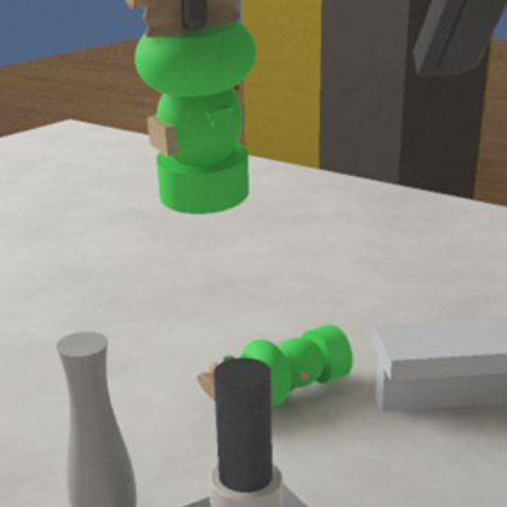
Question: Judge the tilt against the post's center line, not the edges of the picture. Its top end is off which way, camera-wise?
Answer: Toward the camera.

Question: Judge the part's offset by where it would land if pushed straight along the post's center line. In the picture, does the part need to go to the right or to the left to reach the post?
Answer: It needs to go to the right.

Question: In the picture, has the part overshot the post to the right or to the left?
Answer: It has overshot to the left.

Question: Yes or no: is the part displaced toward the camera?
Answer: No

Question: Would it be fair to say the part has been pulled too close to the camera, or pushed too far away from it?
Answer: pushed
